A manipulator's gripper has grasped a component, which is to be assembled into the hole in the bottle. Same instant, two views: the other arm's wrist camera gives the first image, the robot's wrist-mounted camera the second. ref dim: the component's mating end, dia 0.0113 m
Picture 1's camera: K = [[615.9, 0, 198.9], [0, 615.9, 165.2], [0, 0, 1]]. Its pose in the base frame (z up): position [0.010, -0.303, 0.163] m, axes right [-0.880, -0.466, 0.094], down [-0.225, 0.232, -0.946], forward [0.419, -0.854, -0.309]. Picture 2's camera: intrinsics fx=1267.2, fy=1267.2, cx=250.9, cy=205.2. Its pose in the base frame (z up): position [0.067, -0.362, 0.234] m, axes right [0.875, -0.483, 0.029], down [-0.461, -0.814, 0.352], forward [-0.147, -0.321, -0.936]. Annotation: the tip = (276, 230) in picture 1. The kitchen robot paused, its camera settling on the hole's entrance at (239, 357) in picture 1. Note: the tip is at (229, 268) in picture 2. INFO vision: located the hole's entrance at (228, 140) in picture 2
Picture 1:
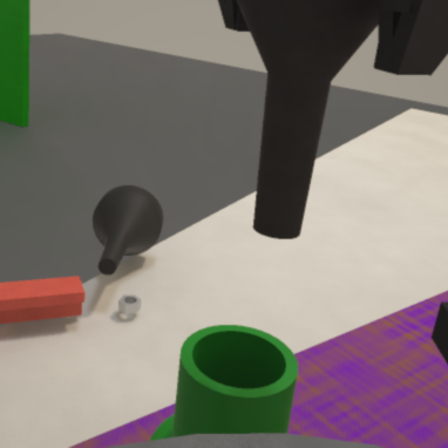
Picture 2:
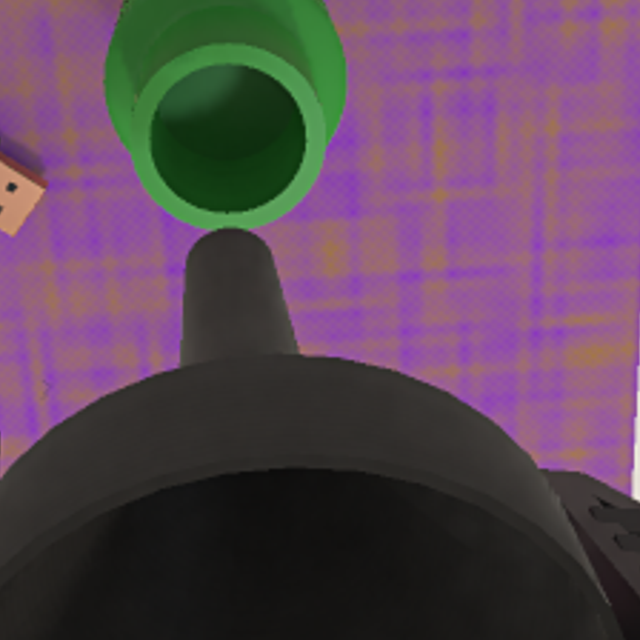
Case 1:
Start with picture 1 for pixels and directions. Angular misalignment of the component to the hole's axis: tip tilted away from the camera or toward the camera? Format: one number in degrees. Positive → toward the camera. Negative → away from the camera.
2.7
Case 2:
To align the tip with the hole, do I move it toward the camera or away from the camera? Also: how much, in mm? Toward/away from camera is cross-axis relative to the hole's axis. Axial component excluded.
Toward, 3 mm
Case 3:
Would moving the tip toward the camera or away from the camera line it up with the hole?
Toward
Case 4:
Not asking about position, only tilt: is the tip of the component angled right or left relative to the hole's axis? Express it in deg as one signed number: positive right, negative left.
-0.2
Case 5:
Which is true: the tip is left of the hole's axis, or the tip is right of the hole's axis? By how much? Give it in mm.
Right, 4 mm
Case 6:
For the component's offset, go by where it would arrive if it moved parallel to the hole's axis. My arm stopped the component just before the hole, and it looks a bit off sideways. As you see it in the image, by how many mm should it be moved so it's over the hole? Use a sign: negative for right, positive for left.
+4 mm
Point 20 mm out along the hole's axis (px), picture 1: (251, 267)
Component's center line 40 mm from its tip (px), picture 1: (308, 14)
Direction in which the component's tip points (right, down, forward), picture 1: [-0.11, 0.96, 0.27]
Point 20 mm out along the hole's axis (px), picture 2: (230, 198)
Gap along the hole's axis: 27 mm
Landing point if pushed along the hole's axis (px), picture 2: (227, 179)
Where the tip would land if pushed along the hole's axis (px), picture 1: (258, 351)
